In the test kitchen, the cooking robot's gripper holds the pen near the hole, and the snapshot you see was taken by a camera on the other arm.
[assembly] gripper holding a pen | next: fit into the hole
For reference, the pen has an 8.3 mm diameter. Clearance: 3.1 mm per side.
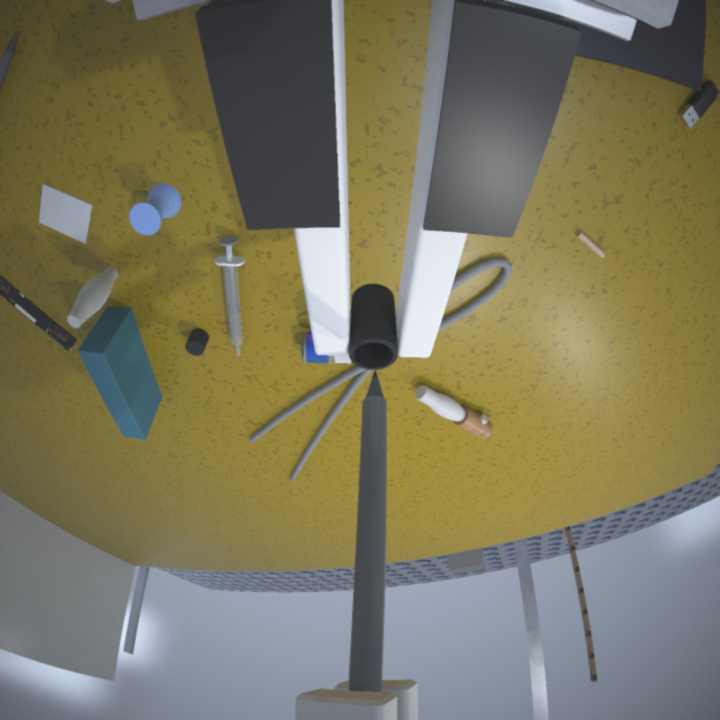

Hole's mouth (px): [373, 355]
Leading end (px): [375, 371]
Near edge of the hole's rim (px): [373, 342]
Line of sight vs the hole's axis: 50°
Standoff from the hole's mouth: 5.5 mm
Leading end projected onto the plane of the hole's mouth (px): [375, 359]

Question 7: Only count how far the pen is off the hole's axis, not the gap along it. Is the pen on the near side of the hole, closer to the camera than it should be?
No

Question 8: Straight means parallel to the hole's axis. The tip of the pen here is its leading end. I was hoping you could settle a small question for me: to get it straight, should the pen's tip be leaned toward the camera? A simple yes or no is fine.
Yes

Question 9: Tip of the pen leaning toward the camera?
No

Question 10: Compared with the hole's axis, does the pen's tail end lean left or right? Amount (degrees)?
1° left
